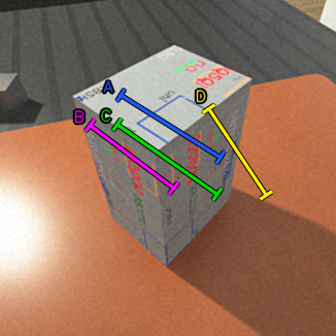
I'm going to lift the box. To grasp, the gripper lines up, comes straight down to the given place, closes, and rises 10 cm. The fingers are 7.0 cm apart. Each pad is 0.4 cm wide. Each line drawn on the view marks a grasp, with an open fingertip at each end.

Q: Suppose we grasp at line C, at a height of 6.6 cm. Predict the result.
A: It's held firmly, and lifts cleanly.
